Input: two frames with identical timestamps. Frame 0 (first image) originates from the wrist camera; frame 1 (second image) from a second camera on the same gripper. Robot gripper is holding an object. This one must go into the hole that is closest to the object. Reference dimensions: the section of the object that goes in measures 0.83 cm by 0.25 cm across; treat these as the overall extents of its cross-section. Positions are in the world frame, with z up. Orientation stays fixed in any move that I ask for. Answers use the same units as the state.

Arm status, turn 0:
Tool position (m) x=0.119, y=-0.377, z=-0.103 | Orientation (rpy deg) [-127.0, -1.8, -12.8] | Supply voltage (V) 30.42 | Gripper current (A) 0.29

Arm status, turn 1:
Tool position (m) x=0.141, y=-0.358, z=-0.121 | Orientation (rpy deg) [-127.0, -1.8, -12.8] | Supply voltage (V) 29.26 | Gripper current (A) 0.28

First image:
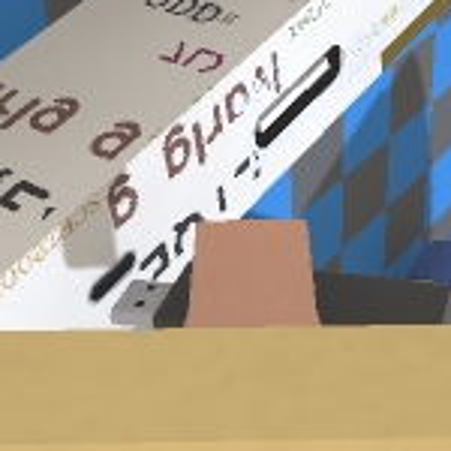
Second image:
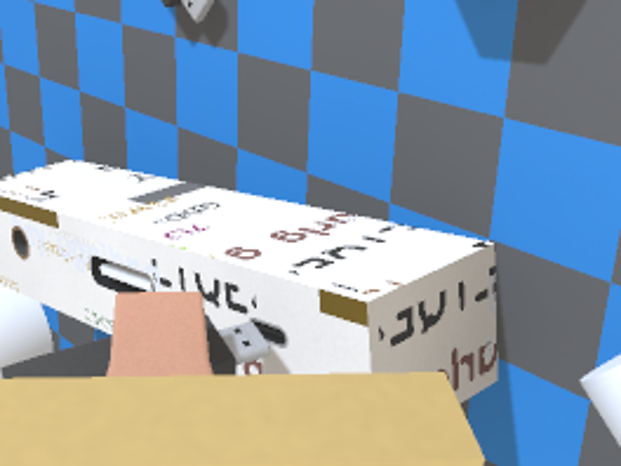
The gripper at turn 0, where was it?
x=0.119, y=-0.377, z=-0.103
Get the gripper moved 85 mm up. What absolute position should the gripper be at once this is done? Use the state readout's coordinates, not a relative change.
x=0.141, y=-0.358, z=-0.036
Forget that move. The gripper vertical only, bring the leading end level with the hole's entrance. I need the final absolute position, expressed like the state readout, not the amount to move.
x=0.141, y=-0.358, z=-0.124
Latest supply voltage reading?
29.26 V
